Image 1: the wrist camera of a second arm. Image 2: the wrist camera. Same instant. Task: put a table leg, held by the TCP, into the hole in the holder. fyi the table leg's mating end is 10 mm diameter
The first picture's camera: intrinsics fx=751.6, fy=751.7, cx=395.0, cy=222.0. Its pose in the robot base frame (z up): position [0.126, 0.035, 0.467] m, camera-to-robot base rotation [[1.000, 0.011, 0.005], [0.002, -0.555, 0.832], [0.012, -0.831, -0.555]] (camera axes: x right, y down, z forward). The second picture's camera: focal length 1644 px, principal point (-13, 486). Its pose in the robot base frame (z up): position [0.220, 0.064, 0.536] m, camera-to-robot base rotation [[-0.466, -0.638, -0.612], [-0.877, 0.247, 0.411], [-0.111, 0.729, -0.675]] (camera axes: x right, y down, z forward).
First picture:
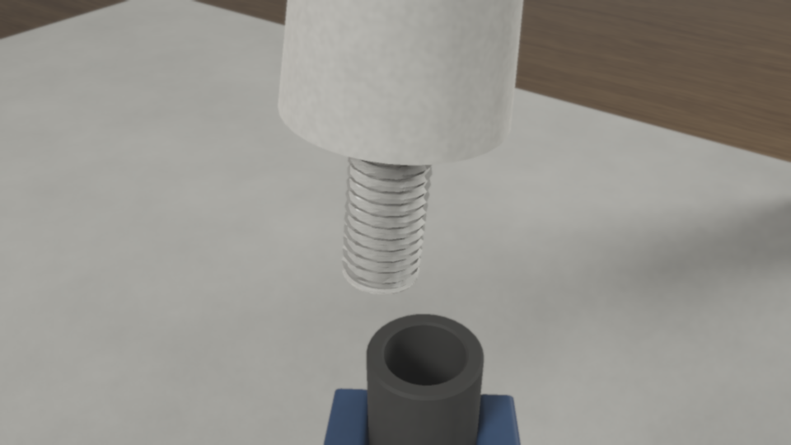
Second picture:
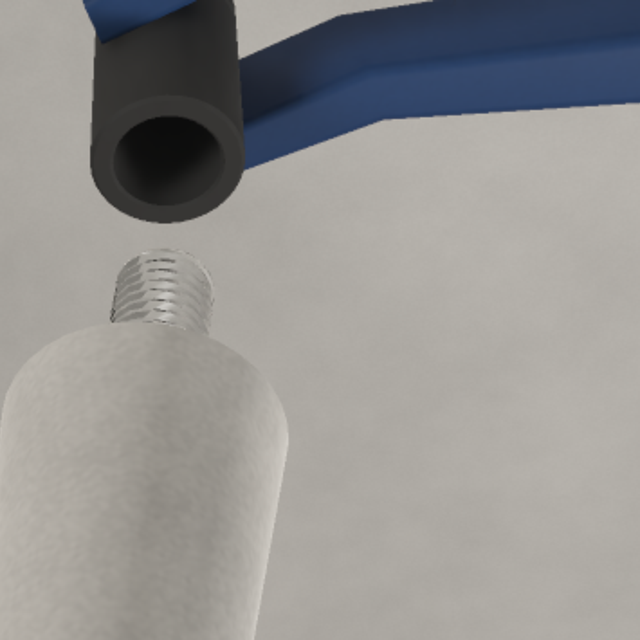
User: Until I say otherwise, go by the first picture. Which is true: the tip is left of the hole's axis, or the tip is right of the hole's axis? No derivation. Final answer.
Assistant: left
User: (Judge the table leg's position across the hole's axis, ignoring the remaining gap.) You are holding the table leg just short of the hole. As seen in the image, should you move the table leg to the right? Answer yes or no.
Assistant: Yes
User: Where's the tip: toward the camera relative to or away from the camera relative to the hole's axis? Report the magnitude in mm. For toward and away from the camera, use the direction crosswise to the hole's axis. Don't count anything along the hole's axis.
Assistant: away, 2.8 mm
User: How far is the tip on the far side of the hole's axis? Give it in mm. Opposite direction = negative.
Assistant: 2.8
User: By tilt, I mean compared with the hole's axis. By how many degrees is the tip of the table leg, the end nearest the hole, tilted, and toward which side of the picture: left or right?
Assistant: 5° to the left
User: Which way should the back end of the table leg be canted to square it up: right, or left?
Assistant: It should be canted left.
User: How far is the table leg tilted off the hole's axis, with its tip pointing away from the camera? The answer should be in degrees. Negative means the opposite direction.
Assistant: -4
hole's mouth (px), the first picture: (425, 352)
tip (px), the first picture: (380, 272)
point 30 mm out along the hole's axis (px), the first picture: (430, 159)
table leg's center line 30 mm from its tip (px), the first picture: (401, 43)
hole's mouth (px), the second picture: (167, 163)
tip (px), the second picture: (165, 286)
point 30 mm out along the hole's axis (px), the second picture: (169, 363)
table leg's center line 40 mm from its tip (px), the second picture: (122, 576)
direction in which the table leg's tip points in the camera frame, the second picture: [0.17, -0.69, 0.71]
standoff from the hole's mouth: 11.5 mm
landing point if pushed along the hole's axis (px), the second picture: (164, 215)
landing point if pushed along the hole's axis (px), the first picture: (381, 337)
